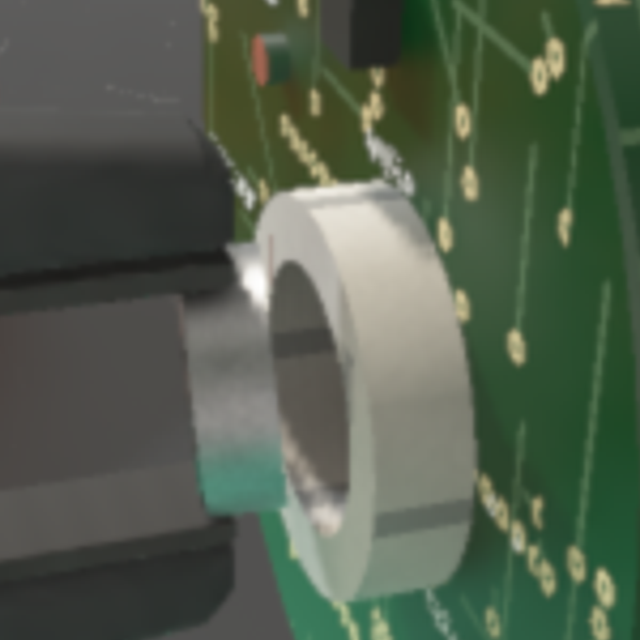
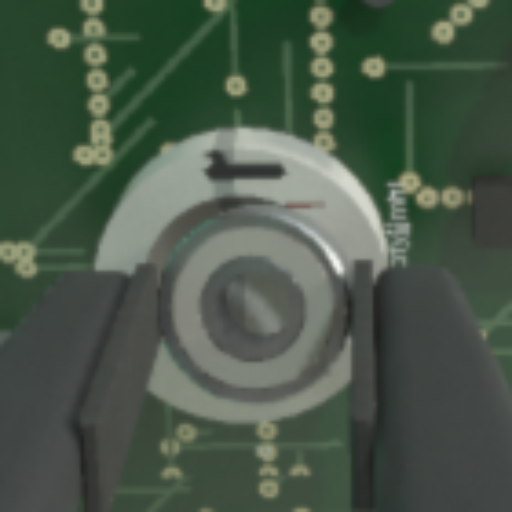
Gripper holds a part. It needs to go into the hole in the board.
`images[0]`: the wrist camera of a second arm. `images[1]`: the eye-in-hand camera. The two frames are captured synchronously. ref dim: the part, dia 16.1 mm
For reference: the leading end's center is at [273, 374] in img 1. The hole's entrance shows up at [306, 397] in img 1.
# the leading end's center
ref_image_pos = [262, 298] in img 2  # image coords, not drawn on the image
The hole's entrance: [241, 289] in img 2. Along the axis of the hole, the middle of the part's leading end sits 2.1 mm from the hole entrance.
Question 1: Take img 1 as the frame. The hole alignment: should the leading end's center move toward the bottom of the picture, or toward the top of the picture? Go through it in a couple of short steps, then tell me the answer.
Leading end at [273, 374], hole at [306, 397]
Gap along the axis ≈ 2.1 mm
Pushed straight in, it lands at [306, 370]
Its miss has a component of 26.9 px toward the top of the picture
Scale that way ≈ 16.38 px/mm
Offset = 26.9 / 16.38 = 1.6 mm
=> Down

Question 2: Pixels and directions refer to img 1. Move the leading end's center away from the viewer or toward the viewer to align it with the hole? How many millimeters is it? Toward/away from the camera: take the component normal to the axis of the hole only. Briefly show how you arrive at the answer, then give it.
Img 1: leading end at [273, 374], hole at [306, 397]
Img 2: leading end at [262, 298], hole at [241, 289]
Let g be the gap along the axis, d the offset away from img 1's camera, and s the offset downward in img 1
s ≈ -1.6 mm
In img 1 it looks 1.8 mm out along the axis: 0.96 g + 0.27 d = 1.8
In img 2 it looks 0.4 mm out along the axis: 0.38 g - 0.65 d + 0.65 s = 0.4
Solving: g = 2.1 mm, d = -1.0 mm
=> Away, 1.0 mm

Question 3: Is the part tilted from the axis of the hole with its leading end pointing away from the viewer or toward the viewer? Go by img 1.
Toward
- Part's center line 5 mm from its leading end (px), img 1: [190, 384]
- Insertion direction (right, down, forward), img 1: [0.94, -0.12, 0.31]
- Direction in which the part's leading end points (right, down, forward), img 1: [0.99, -0.11, 0.07]
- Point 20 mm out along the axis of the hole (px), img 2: [221, 391]
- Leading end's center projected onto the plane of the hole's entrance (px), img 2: [264, 289]
